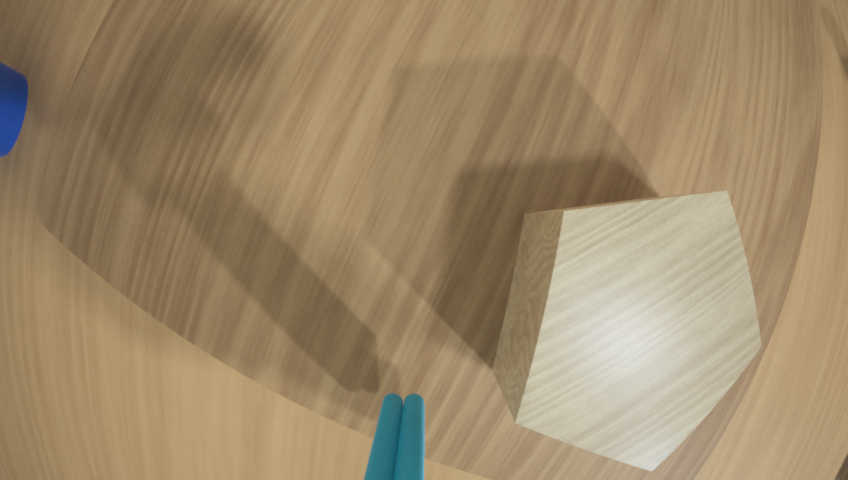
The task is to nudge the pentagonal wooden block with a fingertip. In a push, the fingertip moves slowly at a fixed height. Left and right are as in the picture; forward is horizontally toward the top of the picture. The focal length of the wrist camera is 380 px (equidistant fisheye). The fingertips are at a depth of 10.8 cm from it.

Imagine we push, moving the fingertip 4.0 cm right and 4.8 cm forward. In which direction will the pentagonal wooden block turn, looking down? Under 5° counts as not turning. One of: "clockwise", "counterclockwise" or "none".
clockwise
